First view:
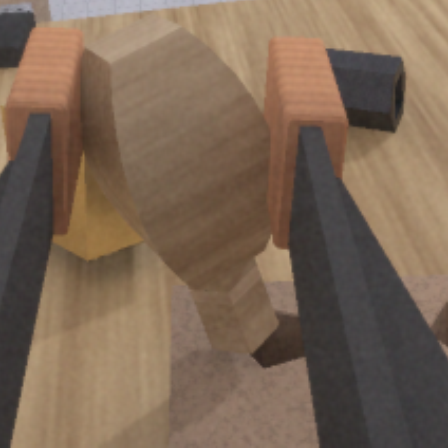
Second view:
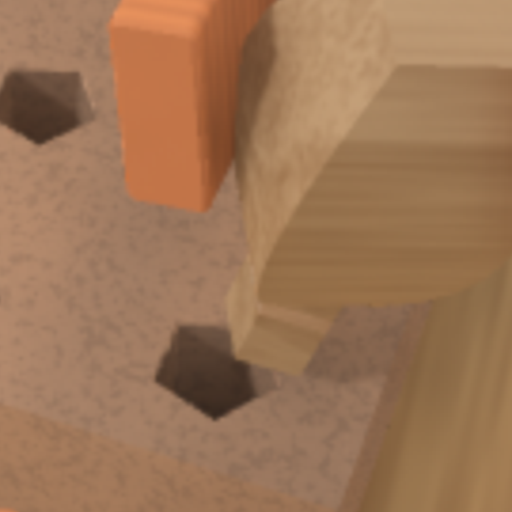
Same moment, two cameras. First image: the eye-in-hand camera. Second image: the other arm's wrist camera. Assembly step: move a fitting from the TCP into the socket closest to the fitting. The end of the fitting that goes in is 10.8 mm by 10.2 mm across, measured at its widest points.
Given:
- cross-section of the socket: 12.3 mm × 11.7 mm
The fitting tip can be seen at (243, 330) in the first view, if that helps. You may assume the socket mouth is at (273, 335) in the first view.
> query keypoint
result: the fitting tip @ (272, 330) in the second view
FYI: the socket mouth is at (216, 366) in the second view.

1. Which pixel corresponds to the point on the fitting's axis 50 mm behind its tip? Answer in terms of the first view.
(134, 42)

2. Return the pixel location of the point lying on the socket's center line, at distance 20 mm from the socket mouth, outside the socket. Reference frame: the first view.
(265, 230)

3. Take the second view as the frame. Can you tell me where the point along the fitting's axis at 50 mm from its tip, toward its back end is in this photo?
(450, 18)

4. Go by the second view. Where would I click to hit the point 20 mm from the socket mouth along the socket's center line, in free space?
(229, 235)

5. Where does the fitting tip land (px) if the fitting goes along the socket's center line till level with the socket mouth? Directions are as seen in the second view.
(269, 356)

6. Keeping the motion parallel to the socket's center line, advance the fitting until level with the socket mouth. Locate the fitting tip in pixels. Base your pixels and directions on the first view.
(245, 352)

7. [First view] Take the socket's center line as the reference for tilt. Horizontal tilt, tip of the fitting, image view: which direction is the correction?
Left

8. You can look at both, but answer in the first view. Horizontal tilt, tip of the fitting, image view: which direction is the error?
Right

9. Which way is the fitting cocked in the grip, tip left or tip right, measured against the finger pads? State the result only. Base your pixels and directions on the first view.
Right

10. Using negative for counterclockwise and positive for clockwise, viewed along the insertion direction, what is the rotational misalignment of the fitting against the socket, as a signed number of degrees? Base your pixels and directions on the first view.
-28.3°

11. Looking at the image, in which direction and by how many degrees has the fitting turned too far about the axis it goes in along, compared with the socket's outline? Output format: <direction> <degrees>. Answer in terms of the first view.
counterclockwise 28.3

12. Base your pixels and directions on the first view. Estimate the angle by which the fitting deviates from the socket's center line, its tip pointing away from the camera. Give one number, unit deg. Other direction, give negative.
-3.5

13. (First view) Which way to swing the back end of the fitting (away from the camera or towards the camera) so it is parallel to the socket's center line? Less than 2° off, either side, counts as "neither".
Towards

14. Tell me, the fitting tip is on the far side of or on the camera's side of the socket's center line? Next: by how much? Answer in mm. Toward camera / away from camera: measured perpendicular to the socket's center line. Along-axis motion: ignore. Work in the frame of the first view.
Camera's side, 3.1 mm

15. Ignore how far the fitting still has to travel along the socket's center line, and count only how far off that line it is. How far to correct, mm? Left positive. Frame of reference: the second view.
5.1 mm

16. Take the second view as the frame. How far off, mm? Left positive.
-5.1 mm
